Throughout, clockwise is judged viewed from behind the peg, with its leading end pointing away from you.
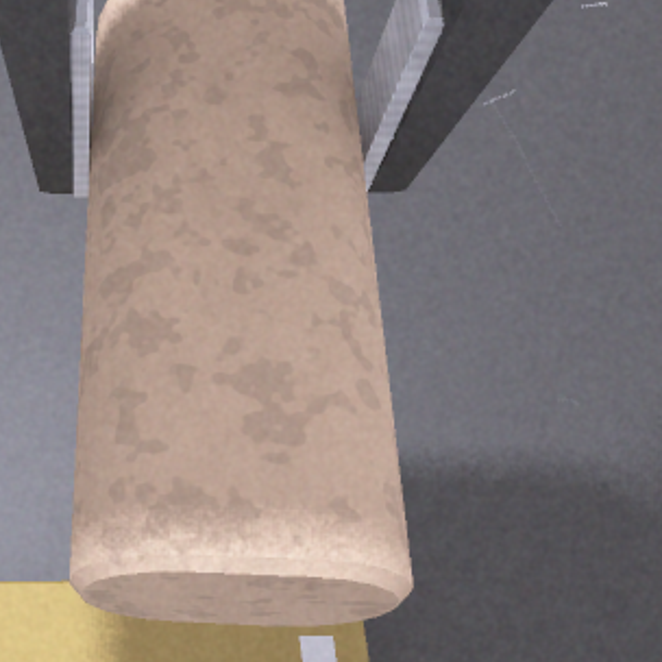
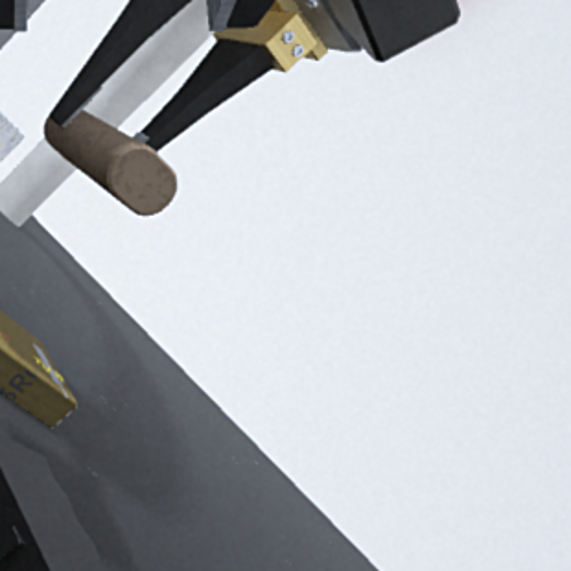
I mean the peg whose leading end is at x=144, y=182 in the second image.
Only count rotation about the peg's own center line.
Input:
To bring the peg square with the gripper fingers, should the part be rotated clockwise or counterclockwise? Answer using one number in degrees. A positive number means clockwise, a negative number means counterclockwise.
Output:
-2
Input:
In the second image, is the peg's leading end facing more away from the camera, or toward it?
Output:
toward
